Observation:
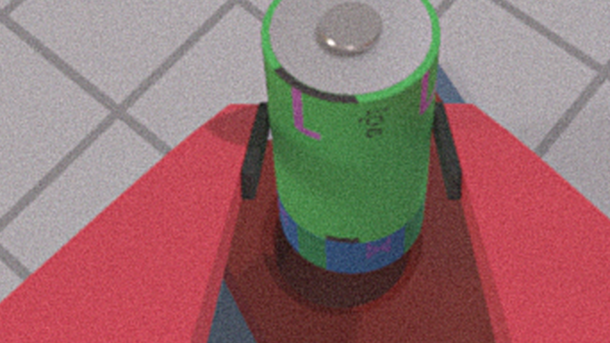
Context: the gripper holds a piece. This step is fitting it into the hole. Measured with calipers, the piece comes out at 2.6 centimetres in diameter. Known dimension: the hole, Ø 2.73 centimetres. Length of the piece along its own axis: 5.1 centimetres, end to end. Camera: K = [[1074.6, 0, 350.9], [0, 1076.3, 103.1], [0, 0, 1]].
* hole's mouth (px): (342, 236)
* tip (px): (352, 209)
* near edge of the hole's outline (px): (342, 305)
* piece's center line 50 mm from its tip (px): (350, 29)
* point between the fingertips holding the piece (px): (351, 113)
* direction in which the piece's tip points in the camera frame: [0.00, 0.60, 0.80]
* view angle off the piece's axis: 31.1°
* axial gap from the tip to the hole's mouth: 14.7 mm
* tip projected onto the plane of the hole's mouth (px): (351, 237)
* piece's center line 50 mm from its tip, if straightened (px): (352, 79)
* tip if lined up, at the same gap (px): (341, 208)
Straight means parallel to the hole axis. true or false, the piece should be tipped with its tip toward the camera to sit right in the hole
false
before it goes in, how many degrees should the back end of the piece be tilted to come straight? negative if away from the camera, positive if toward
+9.9°
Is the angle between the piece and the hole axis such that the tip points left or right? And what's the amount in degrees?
right, 0.1°
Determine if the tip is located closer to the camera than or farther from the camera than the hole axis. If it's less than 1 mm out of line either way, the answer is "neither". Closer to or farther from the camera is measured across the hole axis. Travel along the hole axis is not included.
neither
